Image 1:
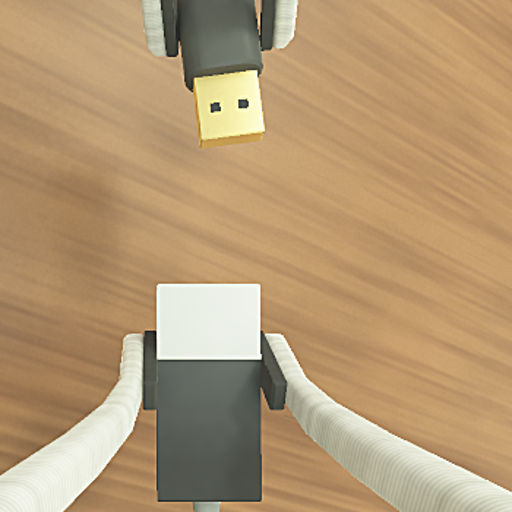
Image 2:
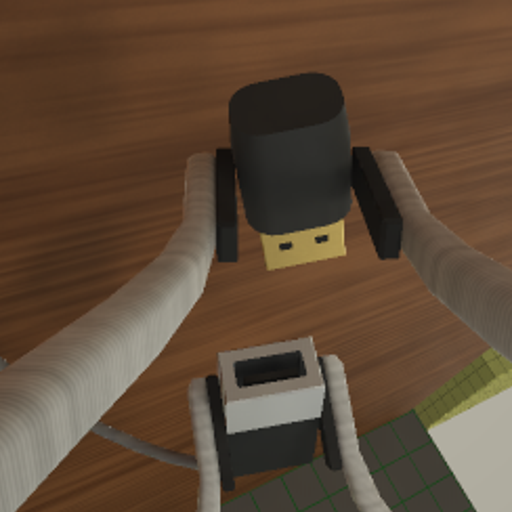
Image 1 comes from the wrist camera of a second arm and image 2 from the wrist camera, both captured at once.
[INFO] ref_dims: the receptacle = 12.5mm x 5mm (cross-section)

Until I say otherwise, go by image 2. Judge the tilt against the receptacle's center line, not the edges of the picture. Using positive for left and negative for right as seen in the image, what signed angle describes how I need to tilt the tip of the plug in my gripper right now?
7°

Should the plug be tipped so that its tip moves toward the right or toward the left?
Its tip should move toward the left.

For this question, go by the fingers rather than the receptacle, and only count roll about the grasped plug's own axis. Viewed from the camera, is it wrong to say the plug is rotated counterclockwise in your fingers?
No

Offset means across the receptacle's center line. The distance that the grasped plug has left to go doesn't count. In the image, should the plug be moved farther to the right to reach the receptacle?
No

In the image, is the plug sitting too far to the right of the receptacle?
Yes

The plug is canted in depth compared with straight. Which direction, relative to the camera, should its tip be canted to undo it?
Toward the camera

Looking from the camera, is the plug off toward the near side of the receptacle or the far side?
Far side

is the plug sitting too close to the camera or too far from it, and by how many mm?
too far from the camera, 6 mm

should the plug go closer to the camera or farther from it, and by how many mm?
closer to the camera, 6 mm
